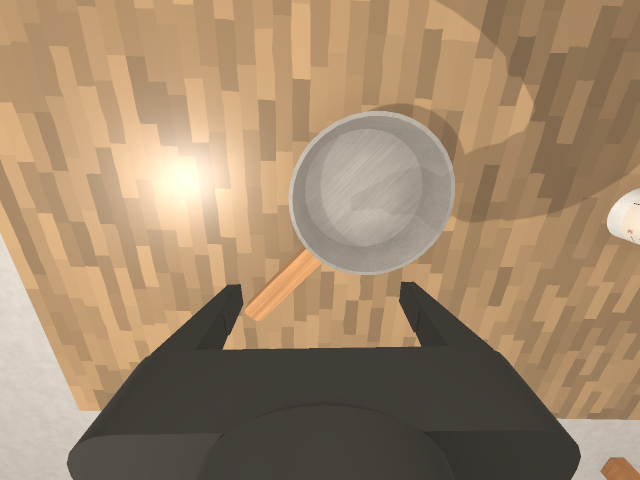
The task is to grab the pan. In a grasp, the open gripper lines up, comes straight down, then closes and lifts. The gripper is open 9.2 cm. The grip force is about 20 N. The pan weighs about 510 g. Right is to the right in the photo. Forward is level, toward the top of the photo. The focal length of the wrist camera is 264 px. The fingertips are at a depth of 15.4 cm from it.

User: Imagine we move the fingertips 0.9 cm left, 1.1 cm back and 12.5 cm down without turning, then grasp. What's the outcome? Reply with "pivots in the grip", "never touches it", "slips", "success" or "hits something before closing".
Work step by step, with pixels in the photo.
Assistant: Open fingertips: (266, 235) and (355, 234)
Their height above the table: 2.0 cm
Way in: clear.
The fingers overlap it by 2.7 cm from their tips.
Width at the pads: 2.0 cm
Once gripped, the pads press on it about 25° from head-on.
Weight: about 510 g
Center of mass: (360, 200), 6.2 cm horizontally from the middle of where it's gripped
That's more twist than the pads can resist.
Answer: pivots in the grip

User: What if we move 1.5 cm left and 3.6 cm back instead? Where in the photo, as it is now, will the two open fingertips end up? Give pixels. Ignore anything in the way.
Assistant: (225, 342) and (369, 340)

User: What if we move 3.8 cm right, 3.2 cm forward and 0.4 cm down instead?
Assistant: (306, 241) and (473, 238)

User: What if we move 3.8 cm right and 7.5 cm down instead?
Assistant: (310, 244) and (419, 242)

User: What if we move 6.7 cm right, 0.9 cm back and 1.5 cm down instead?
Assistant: (353, 292) and (495, 290)

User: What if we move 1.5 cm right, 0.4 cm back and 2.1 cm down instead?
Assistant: (274, 280) and (412, 278)

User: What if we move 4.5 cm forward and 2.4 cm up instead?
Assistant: (216, 236) and (426, 233)

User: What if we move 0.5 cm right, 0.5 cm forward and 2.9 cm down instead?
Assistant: (260, 263) and (395, 261)

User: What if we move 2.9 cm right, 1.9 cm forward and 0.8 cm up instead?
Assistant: (290, 272) and (463, 269)
